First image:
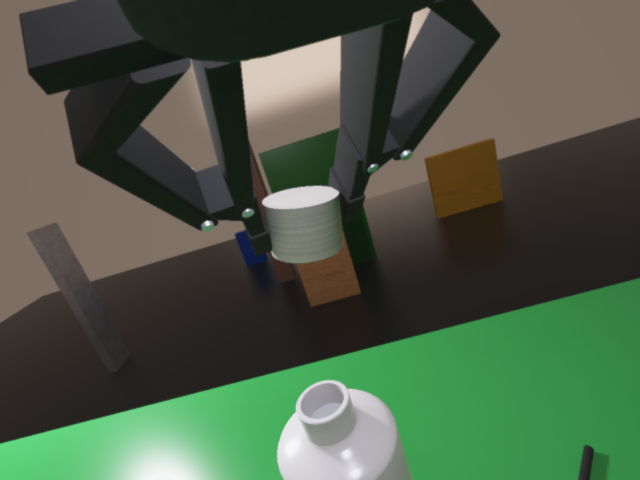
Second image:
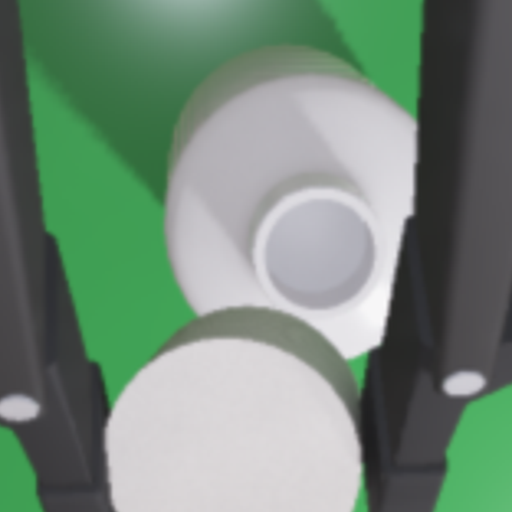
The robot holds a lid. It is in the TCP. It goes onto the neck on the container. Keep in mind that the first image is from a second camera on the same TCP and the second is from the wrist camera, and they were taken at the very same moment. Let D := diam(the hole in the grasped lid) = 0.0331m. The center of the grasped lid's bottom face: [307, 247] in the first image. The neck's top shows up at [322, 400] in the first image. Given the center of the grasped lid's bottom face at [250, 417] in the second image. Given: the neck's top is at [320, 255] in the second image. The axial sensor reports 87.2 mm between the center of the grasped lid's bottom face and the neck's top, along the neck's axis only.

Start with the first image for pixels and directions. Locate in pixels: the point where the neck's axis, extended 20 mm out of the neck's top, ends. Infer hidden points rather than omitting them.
[311, 372]
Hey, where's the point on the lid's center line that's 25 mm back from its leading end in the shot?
[301, 200]
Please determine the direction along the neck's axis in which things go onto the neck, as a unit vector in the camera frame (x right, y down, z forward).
[0.29, 0.91, 0.30]
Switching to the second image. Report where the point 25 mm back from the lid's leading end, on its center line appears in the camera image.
[232, 462]
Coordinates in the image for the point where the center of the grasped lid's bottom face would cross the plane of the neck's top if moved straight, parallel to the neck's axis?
[232, 278]
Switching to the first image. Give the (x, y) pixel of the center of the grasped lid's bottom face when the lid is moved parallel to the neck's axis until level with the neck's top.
[351, 380]
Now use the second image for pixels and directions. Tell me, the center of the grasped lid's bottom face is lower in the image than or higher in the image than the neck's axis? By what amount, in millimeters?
Lower, 4.9 mm
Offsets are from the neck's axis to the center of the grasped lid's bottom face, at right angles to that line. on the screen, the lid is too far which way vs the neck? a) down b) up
a
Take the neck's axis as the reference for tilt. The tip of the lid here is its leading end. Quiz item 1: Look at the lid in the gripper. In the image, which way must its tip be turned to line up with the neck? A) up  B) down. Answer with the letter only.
A
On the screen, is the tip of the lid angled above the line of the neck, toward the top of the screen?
No
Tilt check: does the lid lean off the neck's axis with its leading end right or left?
Right
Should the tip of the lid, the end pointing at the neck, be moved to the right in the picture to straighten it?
No
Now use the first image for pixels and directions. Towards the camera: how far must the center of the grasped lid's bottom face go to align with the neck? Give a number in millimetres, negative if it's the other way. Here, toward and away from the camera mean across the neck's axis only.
6.2
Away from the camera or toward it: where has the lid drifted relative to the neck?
Away from it
